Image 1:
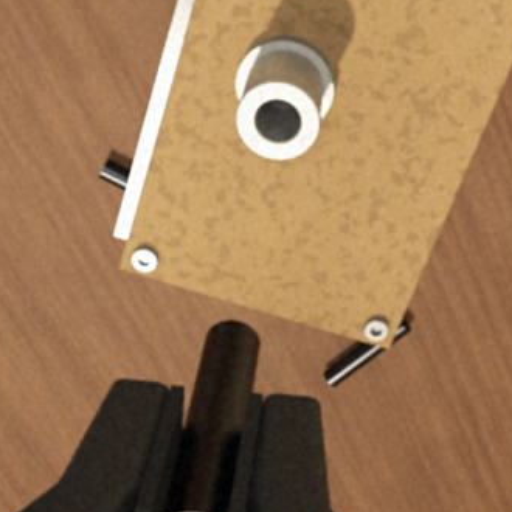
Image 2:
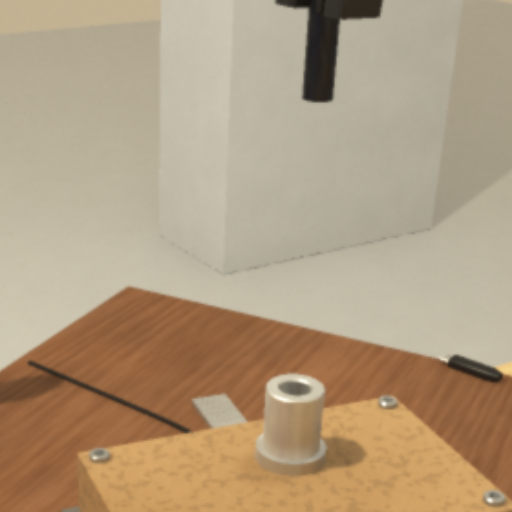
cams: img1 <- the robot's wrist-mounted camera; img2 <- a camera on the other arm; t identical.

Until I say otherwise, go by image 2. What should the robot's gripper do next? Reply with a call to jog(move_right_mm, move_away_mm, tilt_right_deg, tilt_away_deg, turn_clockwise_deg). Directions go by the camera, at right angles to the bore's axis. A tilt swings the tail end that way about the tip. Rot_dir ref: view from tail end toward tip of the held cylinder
jog(0.2, 0.1, 0, 0, 0)
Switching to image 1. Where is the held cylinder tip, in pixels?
(232, 343)
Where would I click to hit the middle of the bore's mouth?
(277, 121)
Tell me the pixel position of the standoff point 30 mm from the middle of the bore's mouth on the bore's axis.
(265, 182)
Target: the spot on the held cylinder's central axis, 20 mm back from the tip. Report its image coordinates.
(215, 427)
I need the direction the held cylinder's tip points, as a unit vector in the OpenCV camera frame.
[-0.03, -0.51, 0.86]
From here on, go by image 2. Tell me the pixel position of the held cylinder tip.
(317, 98)
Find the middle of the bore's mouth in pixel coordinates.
(295, 387)
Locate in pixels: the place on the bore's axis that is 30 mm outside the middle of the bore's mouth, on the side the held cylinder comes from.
(302, 293)
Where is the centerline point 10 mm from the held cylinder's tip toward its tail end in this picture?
(320, 58)
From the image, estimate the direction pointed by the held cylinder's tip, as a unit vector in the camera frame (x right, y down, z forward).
[-0.02, 0.86, 0.50]
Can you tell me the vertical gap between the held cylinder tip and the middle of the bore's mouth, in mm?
84.4
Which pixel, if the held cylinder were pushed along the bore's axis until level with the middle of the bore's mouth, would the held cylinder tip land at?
(294, 387)
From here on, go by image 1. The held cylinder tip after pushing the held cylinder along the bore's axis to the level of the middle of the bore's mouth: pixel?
(277, 122)
